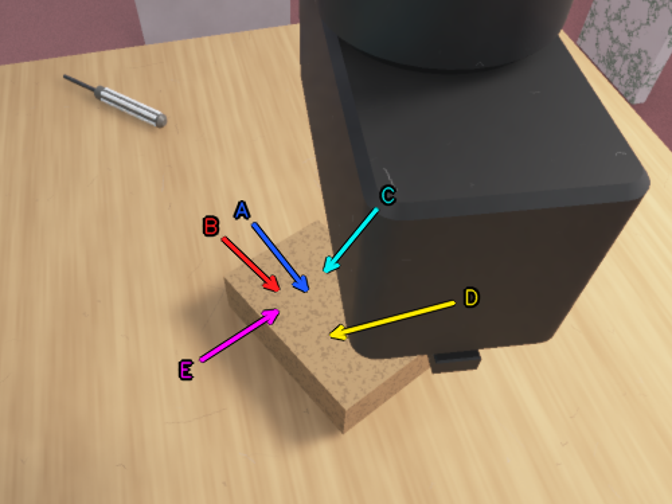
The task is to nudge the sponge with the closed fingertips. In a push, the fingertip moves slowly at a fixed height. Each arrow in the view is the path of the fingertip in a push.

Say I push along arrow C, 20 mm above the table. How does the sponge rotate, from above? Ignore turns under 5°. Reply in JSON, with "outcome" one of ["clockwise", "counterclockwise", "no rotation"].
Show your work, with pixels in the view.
The push goes from (376, 209) to (326, 270).
In the view, it goes mostly down.
The center of mass is at (329, 319).
The push's line passes left of the center of mass.
Pushing down, left of the center of mass, turns it counterclockwise.
Answer: {"outcome": "counterclockwise"}
